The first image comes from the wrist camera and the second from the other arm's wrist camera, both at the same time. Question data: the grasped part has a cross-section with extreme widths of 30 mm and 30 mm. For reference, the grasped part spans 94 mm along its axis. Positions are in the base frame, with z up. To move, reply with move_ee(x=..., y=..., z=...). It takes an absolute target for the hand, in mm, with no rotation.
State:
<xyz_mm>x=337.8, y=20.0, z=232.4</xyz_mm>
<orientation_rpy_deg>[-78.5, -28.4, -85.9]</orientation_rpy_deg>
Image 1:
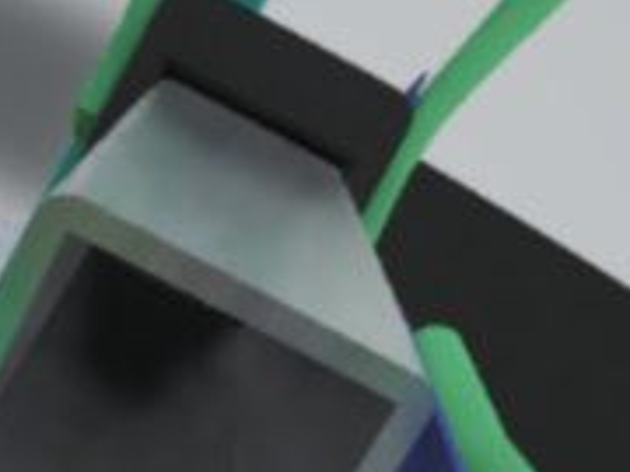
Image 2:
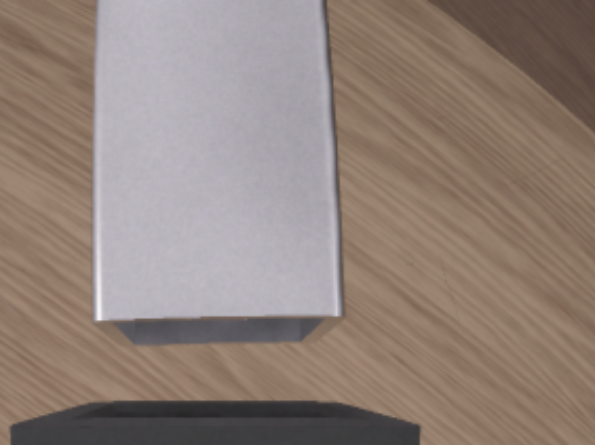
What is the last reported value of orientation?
[-78.5, -28.4, -85.9]
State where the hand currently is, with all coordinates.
x=337.8, y=20.0, z=232.4
